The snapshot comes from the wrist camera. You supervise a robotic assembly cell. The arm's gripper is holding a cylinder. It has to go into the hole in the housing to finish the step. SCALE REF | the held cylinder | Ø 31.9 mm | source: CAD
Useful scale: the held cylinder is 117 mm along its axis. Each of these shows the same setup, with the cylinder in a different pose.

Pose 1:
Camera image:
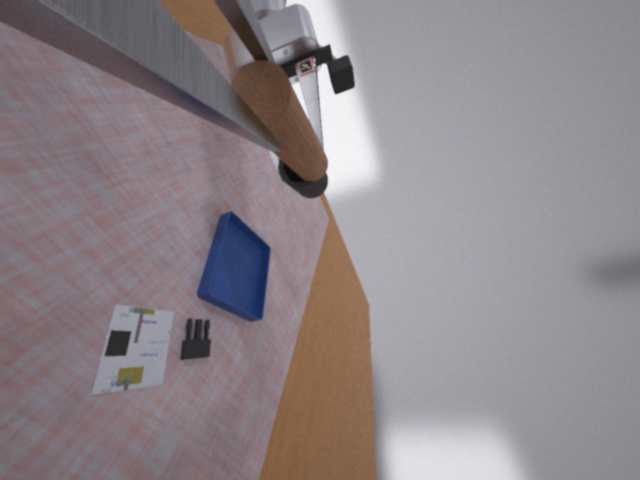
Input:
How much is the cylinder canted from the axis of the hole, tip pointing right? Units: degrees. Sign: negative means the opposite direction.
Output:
0
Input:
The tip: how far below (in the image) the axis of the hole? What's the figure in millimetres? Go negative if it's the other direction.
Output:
-0.2
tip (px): [312, 164]
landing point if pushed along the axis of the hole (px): [312, 164]

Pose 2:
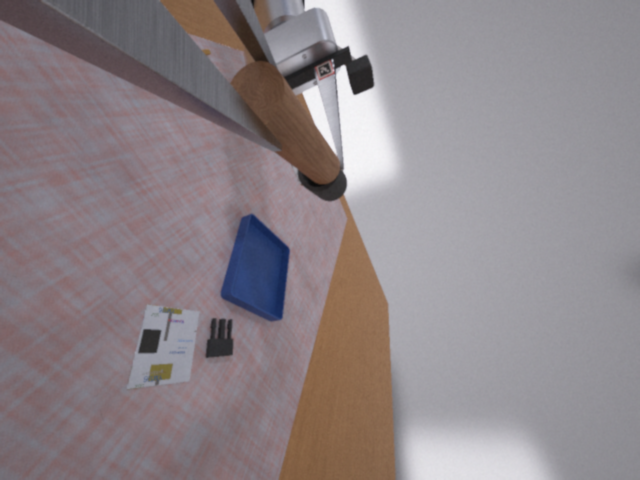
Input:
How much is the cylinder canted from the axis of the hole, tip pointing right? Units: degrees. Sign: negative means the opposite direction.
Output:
3
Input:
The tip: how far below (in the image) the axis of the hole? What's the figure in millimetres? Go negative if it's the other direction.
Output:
-0.6
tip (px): [323, 167]
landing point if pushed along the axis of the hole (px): [325, 168]

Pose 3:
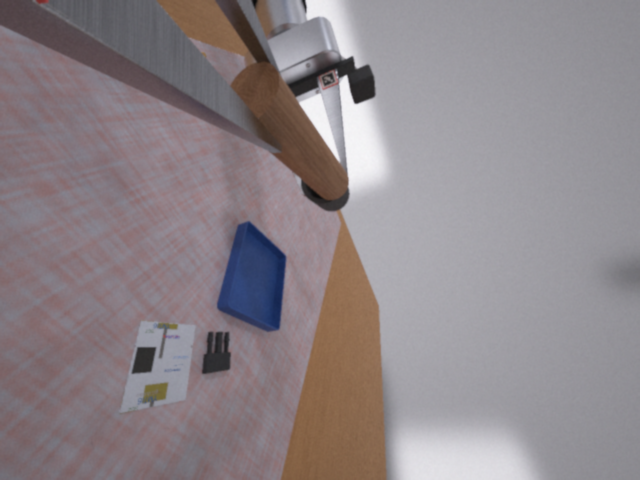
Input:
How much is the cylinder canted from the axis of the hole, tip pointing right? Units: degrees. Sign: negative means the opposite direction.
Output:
10
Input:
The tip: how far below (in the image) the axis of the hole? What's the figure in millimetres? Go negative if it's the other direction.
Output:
3.3
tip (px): [332, 183]
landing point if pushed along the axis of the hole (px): [333, 184]

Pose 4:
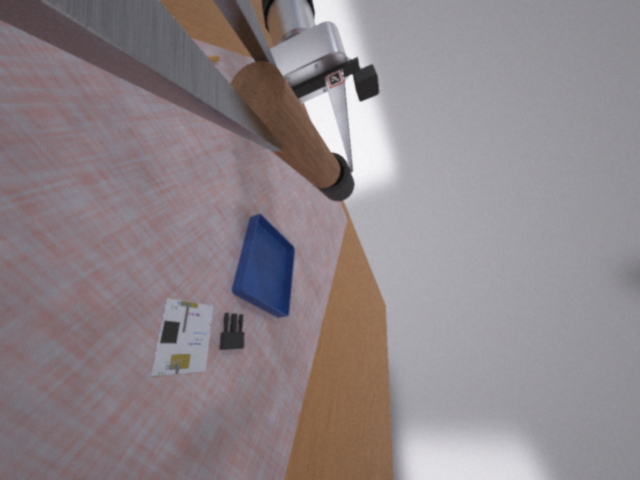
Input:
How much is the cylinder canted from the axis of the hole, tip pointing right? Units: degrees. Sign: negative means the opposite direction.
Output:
3
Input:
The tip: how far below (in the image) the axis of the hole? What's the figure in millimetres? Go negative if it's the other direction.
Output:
6.8
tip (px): [323, 171]
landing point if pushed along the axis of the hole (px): [328, 178]

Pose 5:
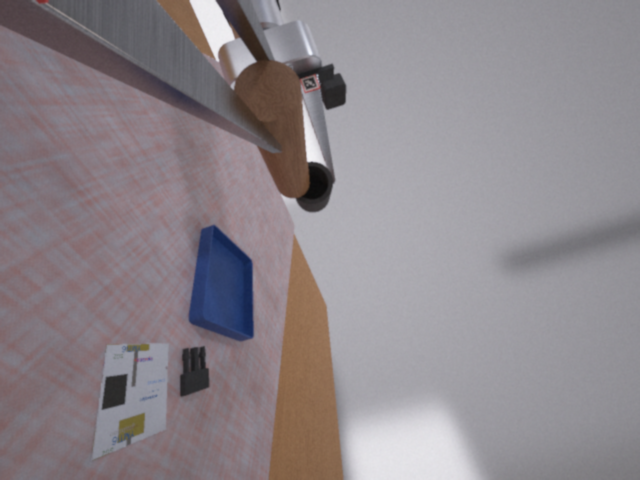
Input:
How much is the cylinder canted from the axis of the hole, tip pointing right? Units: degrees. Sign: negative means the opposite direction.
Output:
-1
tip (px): [292, 182]
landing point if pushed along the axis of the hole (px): [292, 183]

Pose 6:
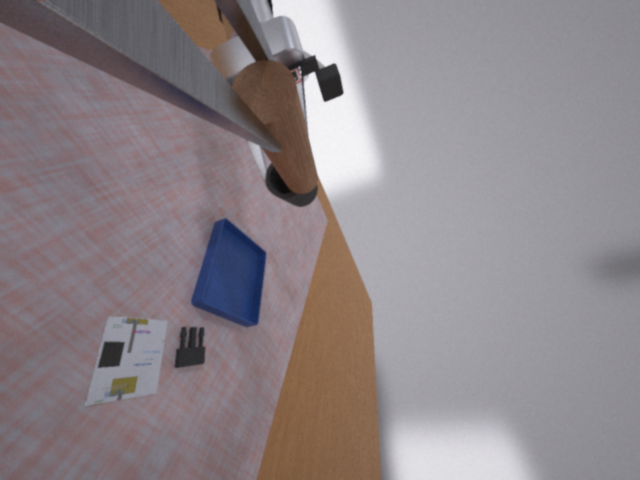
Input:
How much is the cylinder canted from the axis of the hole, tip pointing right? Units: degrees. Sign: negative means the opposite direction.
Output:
-7
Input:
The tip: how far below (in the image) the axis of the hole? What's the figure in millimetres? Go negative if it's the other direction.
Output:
2.0
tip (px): [301, 177]
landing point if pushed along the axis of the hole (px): [302, 178]

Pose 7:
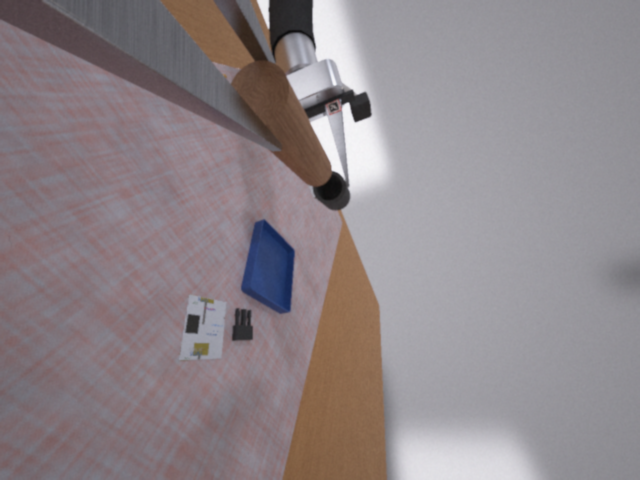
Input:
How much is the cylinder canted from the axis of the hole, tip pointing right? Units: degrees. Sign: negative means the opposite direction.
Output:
0
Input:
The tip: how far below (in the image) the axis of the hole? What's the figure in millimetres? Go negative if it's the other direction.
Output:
0.0
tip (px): [315, 169]
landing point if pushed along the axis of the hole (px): [329, 187]

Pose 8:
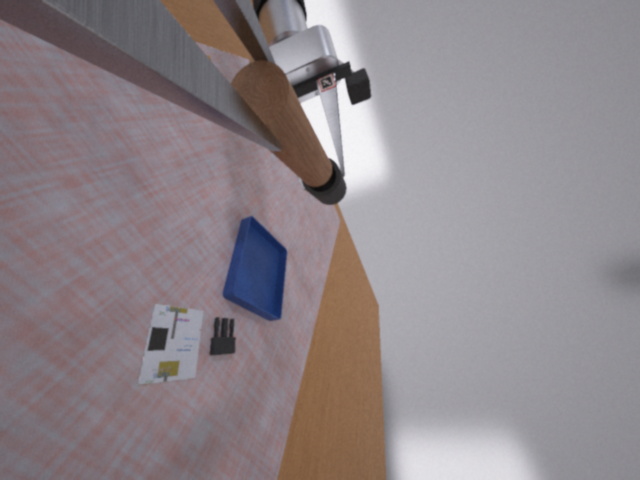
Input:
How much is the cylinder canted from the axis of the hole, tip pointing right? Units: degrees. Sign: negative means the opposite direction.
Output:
0
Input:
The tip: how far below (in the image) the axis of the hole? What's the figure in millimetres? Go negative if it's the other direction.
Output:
0.0
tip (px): [315, 169]
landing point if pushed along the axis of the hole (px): [320, 176]
